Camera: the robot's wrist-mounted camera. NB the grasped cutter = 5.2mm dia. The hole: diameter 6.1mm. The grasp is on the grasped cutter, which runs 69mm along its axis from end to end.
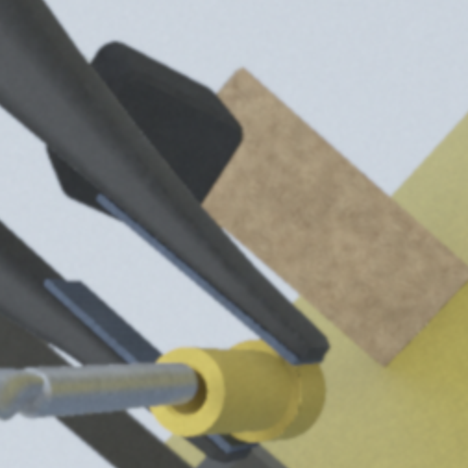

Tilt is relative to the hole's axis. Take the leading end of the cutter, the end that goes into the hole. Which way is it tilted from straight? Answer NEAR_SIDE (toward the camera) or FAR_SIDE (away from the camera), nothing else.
FAR_SIDE
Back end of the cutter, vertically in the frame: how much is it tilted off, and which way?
2.0°, down
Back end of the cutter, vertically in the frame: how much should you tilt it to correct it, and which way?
2.0°, up
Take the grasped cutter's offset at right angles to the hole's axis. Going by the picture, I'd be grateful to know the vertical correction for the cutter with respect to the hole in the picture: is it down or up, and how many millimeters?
Down, 1.0 mm
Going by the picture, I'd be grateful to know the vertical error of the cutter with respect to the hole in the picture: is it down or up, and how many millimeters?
Up, 1.0 mm
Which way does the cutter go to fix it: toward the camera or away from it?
Away from the camera, 2.4 mm.
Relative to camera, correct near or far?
Far
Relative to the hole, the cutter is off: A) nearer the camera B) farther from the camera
A
